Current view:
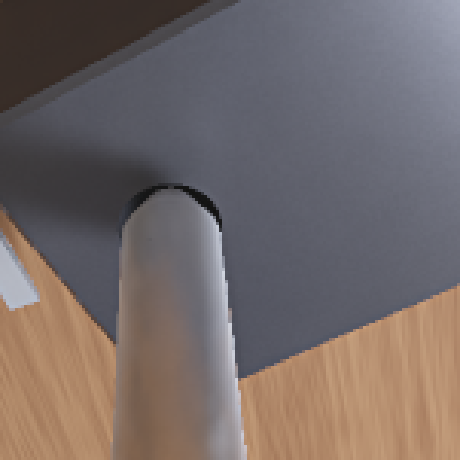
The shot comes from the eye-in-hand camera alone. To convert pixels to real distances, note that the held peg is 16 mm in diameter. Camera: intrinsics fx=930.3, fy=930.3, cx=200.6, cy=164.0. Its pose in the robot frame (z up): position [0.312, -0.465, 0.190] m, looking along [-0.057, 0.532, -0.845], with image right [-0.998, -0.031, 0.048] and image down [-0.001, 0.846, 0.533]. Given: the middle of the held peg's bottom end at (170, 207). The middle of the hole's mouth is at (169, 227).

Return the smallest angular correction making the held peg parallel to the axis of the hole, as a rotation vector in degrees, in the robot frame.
[-2, 0, 0]
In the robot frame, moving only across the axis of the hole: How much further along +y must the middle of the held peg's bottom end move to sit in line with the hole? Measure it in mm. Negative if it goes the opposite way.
4.3
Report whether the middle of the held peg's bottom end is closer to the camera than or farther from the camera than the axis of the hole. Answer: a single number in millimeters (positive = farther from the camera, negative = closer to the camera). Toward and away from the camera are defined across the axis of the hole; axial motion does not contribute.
-4.3
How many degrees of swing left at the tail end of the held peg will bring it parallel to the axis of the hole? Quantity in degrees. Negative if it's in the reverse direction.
0
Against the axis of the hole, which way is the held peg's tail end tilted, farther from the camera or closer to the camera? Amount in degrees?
Closer, 2°
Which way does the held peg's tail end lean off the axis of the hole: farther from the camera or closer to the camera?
Closer
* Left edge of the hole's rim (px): (117, 229)
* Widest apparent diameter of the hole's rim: 104 px
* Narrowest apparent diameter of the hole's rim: 84 px
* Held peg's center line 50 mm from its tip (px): (177, 430)
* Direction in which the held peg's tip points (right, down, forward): [-0.05, -0.51, 0.86]
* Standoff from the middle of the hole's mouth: 0.3 mm
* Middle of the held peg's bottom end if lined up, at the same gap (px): (170, 228)
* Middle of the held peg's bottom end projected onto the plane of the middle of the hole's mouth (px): (170, 207)
